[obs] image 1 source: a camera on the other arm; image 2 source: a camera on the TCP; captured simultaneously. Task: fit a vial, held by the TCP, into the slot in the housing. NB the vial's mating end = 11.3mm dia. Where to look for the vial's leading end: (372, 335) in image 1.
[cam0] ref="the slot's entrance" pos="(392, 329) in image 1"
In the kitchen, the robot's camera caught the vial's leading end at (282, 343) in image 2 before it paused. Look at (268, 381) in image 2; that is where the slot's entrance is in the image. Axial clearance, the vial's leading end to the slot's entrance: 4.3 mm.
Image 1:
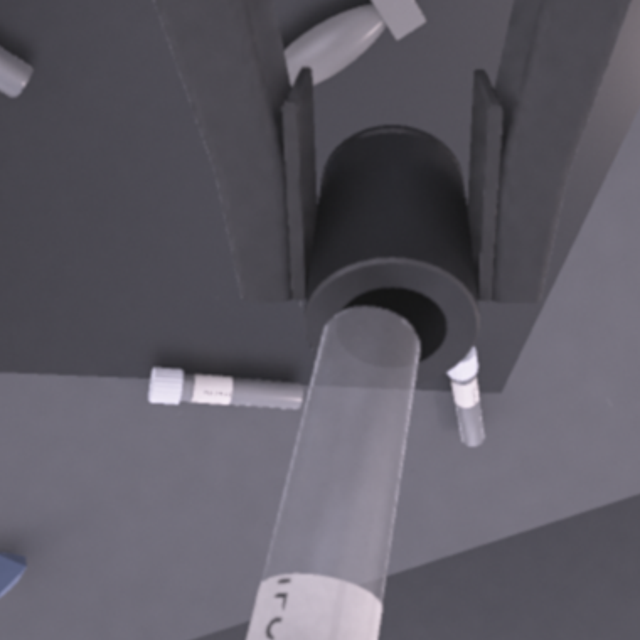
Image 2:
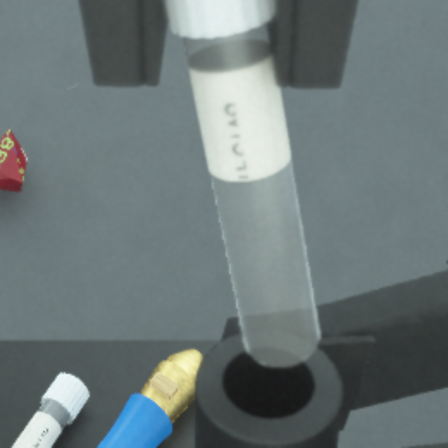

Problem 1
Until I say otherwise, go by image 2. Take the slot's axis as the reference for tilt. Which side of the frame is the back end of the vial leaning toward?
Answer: Left
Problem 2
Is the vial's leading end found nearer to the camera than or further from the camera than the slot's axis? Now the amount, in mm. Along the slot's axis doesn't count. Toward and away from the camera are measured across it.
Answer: further, 3.4 mm
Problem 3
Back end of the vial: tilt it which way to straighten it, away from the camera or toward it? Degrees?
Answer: Toward the camera, 3°
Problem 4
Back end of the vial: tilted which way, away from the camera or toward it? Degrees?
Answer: Away from the camera, 3°
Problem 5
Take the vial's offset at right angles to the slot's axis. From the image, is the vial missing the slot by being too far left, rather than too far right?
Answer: No
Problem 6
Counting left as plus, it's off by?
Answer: -1.9 mm
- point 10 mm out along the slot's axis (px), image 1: (391, 389)
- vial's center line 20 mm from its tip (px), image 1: (341, 491)
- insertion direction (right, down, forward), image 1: [-0.02, -0.63, 0.77]
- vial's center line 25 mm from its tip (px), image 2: (256, 197)
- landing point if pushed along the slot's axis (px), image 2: (281, 365)
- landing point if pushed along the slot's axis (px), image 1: (373, 310)
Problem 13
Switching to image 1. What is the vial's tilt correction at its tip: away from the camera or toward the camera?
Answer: The tip needs 9° away from the camera.
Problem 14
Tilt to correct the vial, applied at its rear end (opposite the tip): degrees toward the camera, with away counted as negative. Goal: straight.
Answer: 9°
